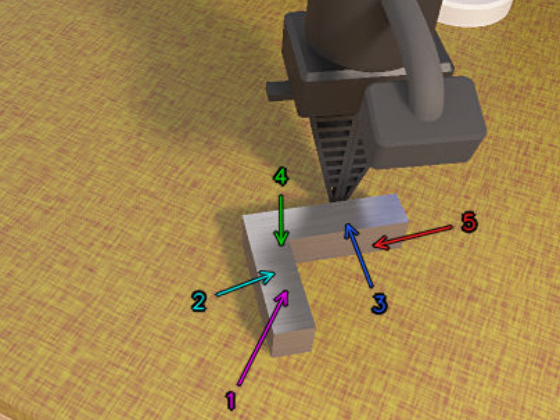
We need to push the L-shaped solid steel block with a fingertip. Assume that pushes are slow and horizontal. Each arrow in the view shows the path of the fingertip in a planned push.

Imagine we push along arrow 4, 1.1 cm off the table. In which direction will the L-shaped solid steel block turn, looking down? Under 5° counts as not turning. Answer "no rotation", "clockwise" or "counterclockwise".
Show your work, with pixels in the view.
The push goes from [280, 195] to [281, 243].
In the view, it goes mostly down.
The center of mass is at [307, 255].
The push's line passes left of the center of mass.
Pushing down, left of the center of mass, turns it counterclockwise.
Answer: counterclockwise
